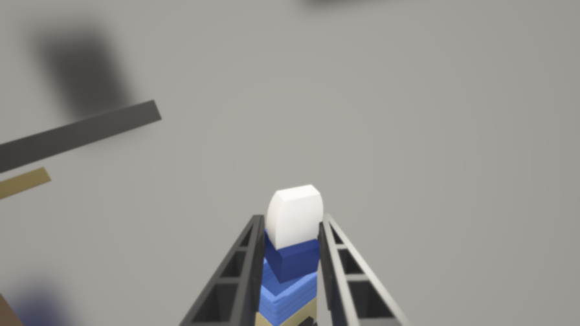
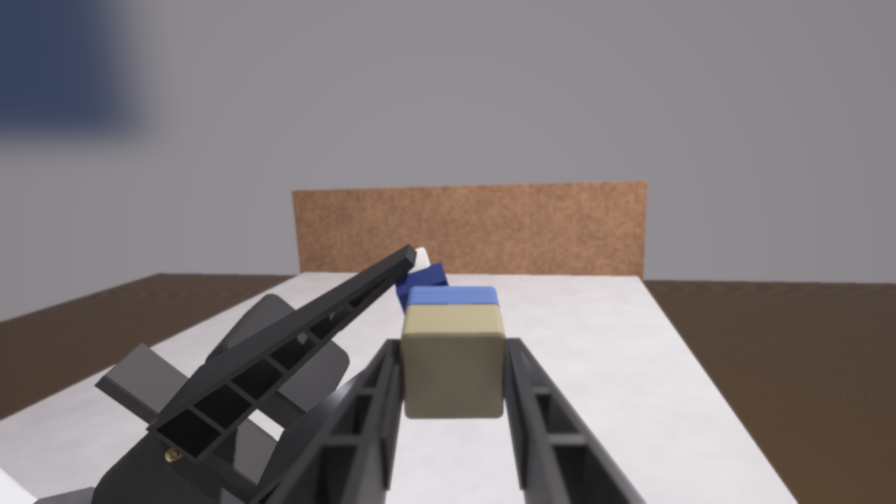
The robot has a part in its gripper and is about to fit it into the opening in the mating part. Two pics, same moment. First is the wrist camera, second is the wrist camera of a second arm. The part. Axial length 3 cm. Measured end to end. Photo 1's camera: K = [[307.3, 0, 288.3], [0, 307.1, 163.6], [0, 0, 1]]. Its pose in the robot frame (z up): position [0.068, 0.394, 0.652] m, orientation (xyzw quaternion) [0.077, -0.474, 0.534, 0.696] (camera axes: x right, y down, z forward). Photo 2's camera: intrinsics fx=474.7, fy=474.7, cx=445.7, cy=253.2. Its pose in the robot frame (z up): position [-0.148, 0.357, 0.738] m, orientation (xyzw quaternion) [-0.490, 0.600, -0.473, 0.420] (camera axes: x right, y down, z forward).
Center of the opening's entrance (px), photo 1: (277, 273)
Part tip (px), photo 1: (289, 263)
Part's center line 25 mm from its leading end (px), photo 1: (296, 205)
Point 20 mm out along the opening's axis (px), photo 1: (275, 228)
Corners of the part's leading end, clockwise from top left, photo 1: (263, 255), (297, 246), (315, 272), (280, 284)
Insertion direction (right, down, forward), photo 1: [0.02, 0.93, 0.37]
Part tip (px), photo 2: (429, 309)
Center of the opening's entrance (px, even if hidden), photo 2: (453, 324)
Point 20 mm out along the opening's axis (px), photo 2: (452, 291)
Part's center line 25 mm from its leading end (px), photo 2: (421, 272)
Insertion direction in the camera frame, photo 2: [-0.01, 0.35, -0.94]
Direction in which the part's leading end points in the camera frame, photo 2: [0.14, 0.37, -0.92]
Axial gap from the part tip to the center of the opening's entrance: 8 mm
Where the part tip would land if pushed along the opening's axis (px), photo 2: (428, 323)
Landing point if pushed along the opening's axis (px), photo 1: (289, 282)
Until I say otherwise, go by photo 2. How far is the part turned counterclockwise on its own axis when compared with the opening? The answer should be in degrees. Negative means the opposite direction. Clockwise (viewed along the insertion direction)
-15.6
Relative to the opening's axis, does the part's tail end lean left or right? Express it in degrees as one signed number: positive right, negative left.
-8.7
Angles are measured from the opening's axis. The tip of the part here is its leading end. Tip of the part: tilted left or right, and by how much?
Right by 8.7°
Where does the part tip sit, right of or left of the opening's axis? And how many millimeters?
Left, 6 mm
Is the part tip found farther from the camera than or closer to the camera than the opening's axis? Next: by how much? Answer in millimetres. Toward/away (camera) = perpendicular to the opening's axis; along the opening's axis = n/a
0 mm
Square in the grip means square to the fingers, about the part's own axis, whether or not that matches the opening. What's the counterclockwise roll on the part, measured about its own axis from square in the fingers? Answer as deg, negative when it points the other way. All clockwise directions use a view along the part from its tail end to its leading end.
26.4
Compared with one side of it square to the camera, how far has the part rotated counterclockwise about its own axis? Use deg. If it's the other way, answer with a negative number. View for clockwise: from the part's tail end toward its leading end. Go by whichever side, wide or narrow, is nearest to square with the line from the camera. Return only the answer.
-5.6
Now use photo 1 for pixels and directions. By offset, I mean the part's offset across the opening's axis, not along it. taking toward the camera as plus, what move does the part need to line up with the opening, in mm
-5 mm
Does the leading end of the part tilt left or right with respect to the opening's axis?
Left
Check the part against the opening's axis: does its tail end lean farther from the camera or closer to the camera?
Closer
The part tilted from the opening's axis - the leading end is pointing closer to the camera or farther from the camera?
Farther
